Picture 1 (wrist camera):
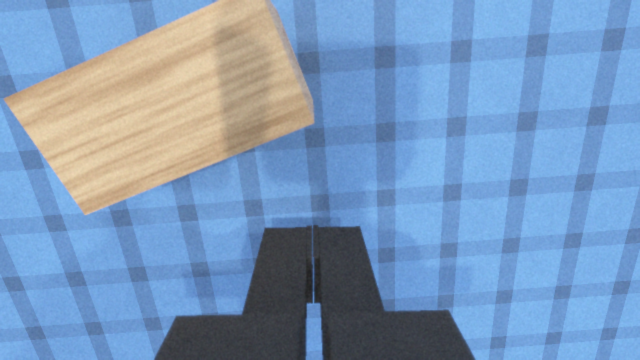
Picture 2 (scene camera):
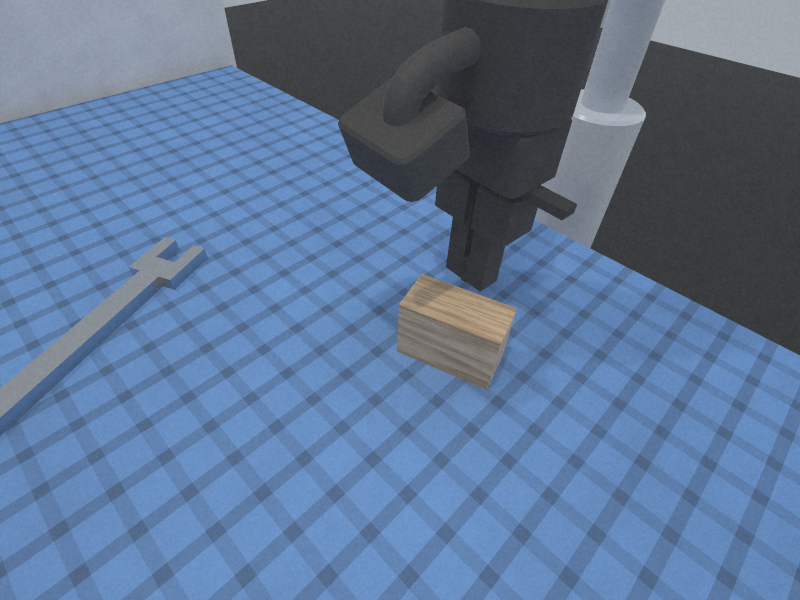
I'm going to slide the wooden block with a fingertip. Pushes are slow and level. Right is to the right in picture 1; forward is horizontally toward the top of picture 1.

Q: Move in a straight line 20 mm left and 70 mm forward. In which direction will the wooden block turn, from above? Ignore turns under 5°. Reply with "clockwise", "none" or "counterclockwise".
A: counterclockwise

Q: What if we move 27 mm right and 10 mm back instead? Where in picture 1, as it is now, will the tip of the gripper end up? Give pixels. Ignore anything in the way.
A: (393, 270)

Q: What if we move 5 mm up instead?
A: (312, 253)
